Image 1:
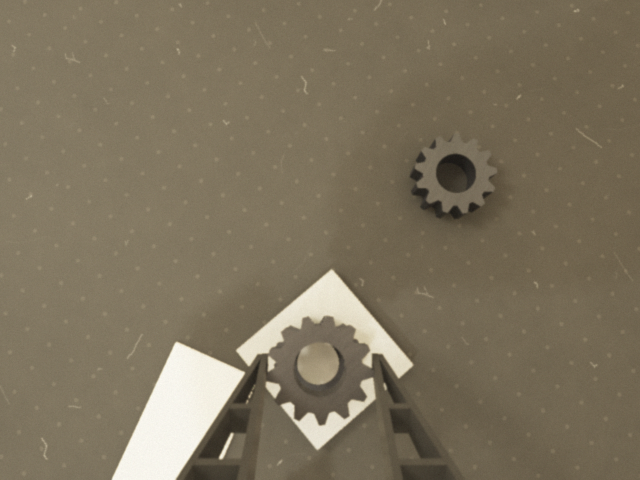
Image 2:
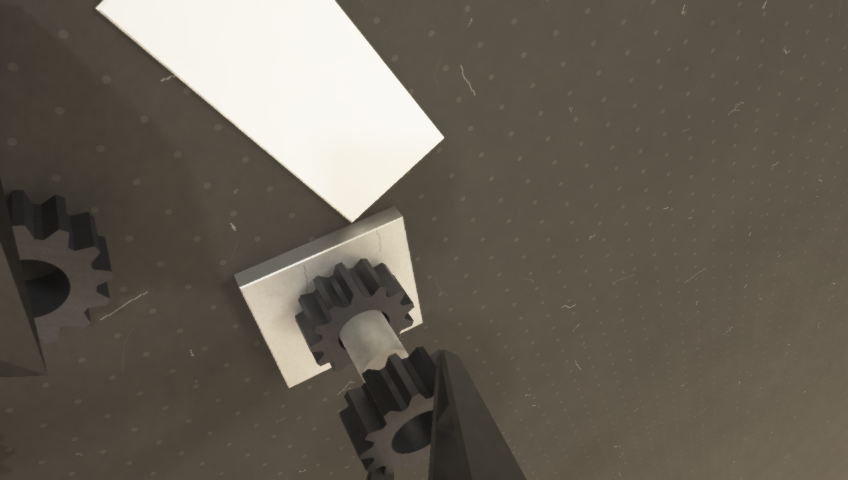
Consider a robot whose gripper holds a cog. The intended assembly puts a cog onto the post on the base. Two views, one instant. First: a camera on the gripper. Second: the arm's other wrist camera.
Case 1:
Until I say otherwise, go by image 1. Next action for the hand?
It's lined up and straight, so guide it straight on.
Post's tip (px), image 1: (318, 363)
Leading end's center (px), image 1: (319, 365)
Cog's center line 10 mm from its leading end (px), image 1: (319, 368)
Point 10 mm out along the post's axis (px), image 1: (318, 365)
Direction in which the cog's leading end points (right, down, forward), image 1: [-0.01, 0.13, 0.99]
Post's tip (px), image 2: (386, 368)
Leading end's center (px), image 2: (398, 392)
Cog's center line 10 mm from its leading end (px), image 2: (415, 423)
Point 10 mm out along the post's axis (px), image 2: (403, 397)
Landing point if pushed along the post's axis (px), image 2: (384, 369)
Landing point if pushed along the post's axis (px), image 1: (319, 363)
